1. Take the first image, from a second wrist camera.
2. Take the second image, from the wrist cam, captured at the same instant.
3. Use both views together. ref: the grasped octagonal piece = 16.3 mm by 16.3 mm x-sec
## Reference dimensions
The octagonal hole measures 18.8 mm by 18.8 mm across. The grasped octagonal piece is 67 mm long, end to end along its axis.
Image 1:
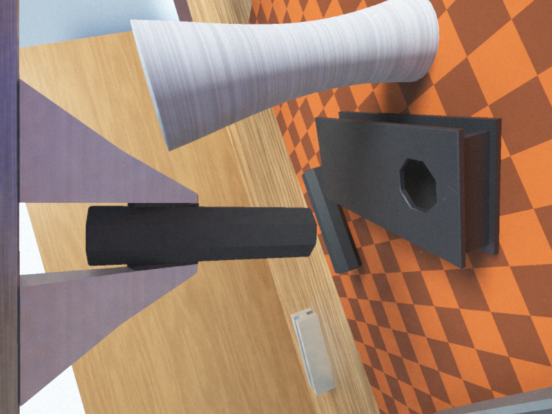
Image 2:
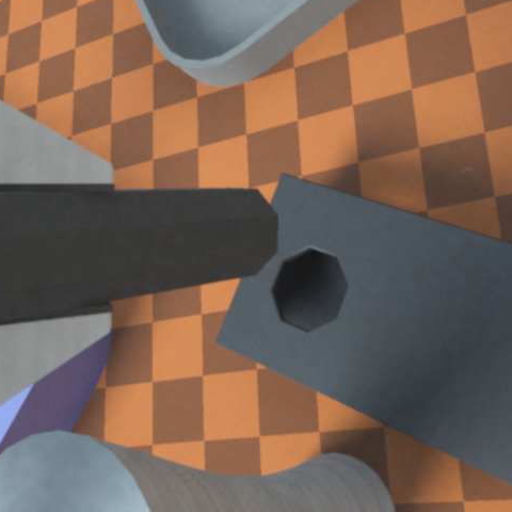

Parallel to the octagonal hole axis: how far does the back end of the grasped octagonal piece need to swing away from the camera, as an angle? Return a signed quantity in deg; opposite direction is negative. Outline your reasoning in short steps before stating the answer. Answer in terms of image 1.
If it were straight, the grasped octagonal piece would be seen about 72° from end-on
It's seen about 65° from end-on
Its back end leans 72 - 65 = 7° towards the camera, so its tip points away from the camera
=> 7

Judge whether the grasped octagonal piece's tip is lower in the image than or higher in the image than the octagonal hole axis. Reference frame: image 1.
Lower

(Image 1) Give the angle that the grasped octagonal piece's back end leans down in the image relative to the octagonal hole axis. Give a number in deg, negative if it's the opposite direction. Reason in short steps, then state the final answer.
Tip at (306, 231)
50 mm back along its center line: (153, 233)
If it were straight, that would be at (160, 279)
The difference has a component of 44.8 px up in the image
At about 3.3 px/mm, that's 44.8 / 3.3 = 13.6 mm
Its back end leans asin(13.6 / 50) = 16° that way, so its tip points down in the image
=> -16

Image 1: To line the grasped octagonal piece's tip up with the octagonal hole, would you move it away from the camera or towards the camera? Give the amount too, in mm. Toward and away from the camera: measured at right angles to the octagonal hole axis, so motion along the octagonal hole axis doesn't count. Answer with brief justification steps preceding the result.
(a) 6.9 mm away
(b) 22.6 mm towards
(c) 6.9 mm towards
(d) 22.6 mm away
Image 1: tip at (306, 231), octagonal hole at (416, 186)
Image 2: tip at (243, 230), octagonal hole at (308, 288)
Let g be the gap along the axis, d the offset away from image 1's camera, and s the offset downward in image 1
s ≈ 3.2 mm
In image 1 it looks 38.0 mm out along the axis: 0.81 g + 0.59 d - 0.01 s = 38.0
In image 2 it looks 15.3 mm out along the axis: 0.47 g - 0.81 d + 0.37 s = 15.3
Solving: g = 41.9 mm, d = 6.9 mm
=> c
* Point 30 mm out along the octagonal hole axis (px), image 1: (342, 209)
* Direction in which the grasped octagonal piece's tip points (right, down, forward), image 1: [0.94, 0.01, 0.34]
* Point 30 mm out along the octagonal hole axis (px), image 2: (244, 263)
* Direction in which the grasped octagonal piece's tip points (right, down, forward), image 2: [0.56, -0.01, 0.83]
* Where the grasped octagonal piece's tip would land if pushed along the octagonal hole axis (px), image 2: (334, 271)
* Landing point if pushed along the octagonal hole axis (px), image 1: (408, 197)
